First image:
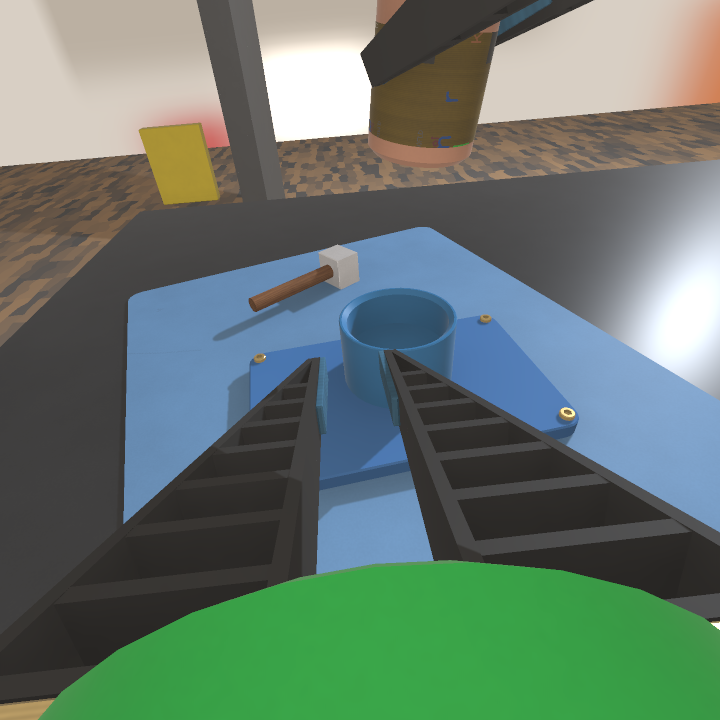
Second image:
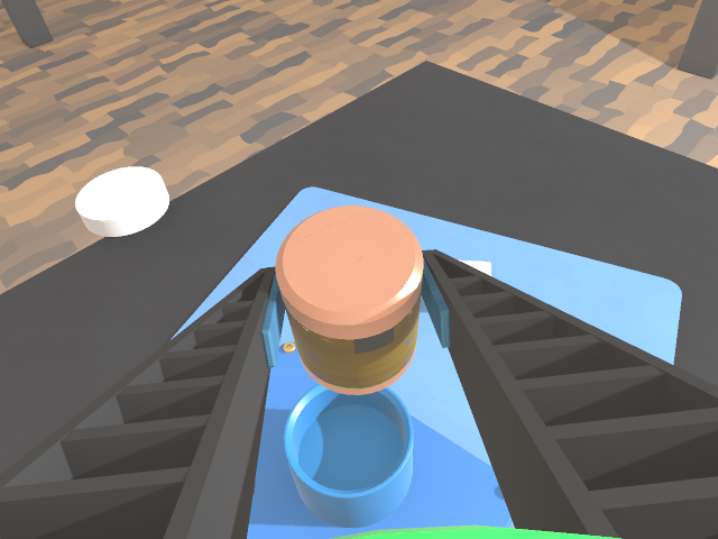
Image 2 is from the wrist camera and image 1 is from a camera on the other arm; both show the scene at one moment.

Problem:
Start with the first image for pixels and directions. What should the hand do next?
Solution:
Swing the gripped can's upper end 7° left and 4° away from the camera, pivoting on its lower end. Shift the gripped can 7.6 mm left and 4.1 mm towards the camera. Then slide it straight in.
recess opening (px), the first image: [397, 315]
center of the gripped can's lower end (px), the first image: [418, 152]
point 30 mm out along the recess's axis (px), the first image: [396, 248]
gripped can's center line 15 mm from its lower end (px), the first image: [425, 101]
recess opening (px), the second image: [347, 431]
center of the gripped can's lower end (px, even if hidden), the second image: [357, 341]
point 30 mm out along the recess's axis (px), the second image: [340, 389]
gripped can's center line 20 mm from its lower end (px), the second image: [353, 306]
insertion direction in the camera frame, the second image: [0.07, 0.69, 0.72]
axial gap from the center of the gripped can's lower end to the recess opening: 62.3 mm
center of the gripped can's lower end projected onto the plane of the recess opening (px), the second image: [368, 440]
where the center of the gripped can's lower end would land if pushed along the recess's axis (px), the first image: [415, 310]
